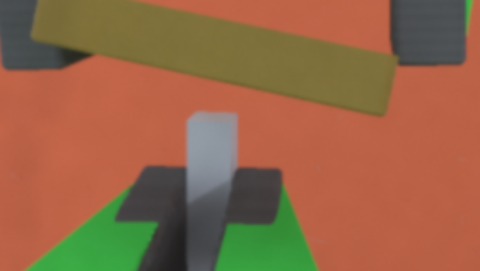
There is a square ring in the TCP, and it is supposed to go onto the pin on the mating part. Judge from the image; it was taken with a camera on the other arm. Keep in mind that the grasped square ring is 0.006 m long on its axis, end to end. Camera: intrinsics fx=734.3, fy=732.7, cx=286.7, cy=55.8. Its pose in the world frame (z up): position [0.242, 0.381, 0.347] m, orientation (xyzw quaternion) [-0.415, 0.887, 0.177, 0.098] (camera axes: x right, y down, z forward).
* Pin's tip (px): [213, 116]
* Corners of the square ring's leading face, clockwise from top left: [23, 38], [135, 42], [377, 94], [386, 118]
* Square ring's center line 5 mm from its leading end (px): [241, 32]
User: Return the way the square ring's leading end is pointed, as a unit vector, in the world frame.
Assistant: [-0.62, 0.74, 0.27]
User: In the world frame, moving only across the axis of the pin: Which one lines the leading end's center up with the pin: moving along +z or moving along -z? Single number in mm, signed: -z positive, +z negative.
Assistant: 21.7
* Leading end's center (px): [233, 72]
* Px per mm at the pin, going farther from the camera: 1.3
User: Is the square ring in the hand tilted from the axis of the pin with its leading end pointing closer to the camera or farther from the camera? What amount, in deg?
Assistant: 5° closer
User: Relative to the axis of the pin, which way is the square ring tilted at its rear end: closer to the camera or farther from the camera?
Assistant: Farther
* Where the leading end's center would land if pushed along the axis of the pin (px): [232, 158]
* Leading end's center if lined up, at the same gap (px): [213, 47]
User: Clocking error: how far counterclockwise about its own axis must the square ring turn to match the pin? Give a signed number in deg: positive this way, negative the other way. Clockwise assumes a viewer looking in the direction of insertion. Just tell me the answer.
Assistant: 1
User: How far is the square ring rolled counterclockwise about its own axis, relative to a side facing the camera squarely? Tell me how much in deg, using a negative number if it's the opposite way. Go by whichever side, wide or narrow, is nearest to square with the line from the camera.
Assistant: -9
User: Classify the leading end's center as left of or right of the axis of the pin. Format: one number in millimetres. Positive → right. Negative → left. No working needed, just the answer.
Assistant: 2.7
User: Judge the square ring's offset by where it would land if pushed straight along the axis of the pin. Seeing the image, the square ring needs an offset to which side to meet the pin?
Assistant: The left
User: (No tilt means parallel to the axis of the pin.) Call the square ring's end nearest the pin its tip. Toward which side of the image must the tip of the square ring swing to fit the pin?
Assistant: Right
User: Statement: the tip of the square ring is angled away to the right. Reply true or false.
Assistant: false
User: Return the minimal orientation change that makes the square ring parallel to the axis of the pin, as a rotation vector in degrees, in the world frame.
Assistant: [-5, -7, 8]
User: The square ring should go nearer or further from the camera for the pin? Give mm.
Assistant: Further, 25.0 mm.
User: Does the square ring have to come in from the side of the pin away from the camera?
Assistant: No
